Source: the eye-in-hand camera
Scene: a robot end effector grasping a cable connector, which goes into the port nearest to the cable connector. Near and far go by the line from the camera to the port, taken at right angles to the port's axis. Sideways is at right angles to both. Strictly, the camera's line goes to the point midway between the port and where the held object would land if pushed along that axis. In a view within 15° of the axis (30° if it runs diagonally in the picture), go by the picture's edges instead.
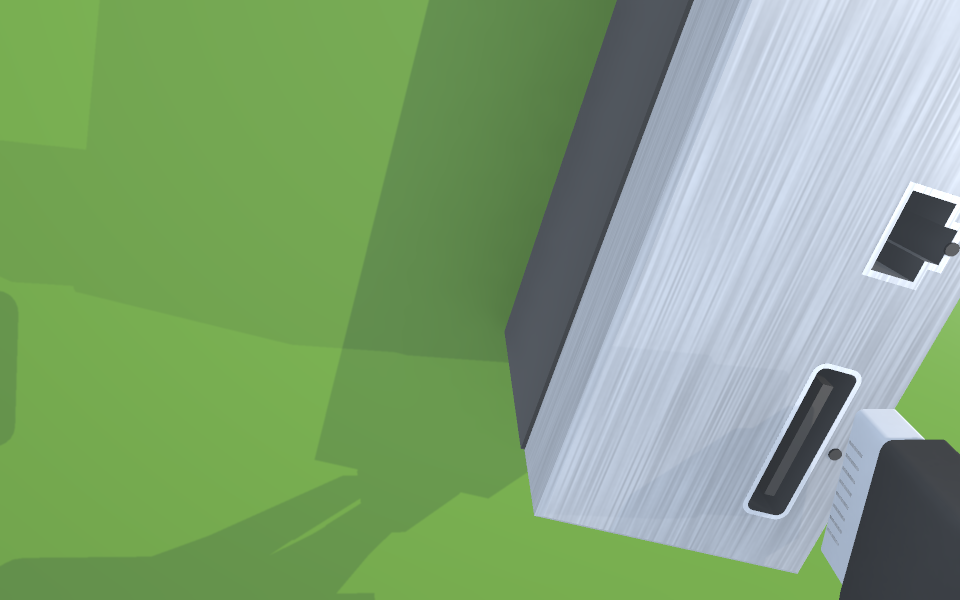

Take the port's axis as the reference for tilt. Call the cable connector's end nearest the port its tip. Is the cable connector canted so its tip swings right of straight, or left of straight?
Right
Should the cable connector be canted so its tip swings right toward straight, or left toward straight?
Left
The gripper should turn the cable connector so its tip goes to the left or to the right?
So the tip goes to the left.
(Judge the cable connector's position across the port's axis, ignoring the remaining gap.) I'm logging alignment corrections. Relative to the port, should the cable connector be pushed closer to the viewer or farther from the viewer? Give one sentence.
It should be pushed closer to the viewer.
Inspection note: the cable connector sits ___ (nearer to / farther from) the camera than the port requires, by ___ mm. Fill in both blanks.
Farther from, 4.6 mm
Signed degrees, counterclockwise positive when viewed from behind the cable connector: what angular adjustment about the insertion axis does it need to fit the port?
-17
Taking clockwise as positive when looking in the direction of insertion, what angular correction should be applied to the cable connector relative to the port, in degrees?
17°
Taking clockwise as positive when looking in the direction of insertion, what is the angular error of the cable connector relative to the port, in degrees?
-17°
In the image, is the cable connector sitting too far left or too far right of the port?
Right
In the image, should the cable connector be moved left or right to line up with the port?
Left
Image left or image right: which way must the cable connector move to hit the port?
Image left
